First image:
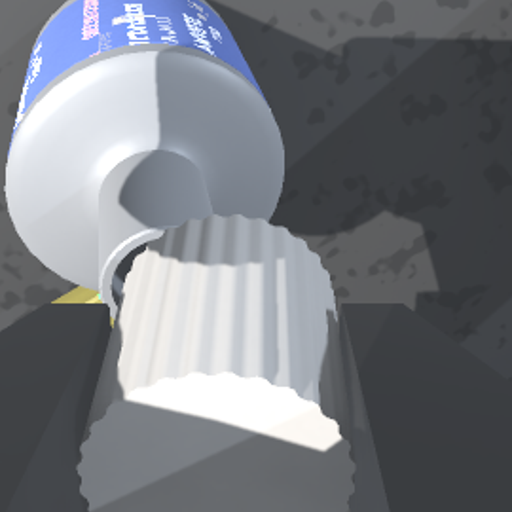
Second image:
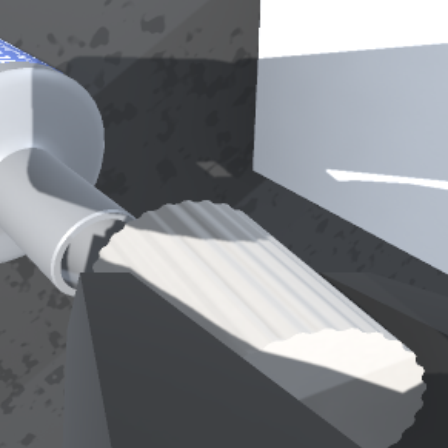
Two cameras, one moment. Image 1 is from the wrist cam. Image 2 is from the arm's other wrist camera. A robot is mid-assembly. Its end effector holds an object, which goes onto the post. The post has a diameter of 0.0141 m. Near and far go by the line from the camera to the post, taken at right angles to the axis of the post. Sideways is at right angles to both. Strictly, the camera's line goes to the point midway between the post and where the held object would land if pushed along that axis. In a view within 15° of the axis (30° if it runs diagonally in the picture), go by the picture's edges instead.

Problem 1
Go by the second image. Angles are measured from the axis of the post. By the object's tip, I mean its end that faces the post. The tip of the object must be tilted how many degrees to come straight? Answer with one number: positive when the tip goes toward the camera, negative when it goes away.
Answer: +9°

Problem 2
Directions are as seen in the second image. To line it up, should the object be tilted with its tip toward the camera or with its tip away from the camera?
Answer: Tilt it 9° with its tip toward the camera.

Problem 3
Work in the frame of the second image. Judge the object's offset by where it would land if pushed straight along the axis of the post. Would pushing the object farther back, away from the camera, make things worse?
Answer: Yes

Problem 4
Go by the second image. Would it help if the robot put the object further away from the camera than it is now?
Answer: No

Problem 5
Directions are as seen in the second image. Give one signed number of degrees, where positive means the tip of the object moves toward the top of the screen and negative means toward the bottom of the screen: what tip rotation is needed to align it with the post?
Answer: -9
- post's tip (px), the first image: [164, 282]
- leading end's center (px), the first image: [228, 303]
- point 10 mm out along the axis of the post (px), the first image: [174, 350]
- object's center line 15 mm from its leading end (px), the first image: [219, 432]
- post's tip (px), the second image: [98, 255]
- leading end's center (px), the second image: [176, 272]
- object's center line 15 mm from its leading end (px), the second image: [270, 376]
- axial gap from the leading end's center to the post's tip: 6.2 mm
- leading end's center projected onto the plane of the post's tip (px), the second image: [138, 241]
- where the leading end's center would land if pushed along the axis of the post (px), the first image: [219, 265]

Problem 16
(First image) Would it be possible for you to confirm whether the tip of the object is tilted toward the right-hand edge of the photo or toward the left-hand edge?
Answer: It is tilted toward the right-hand edge.
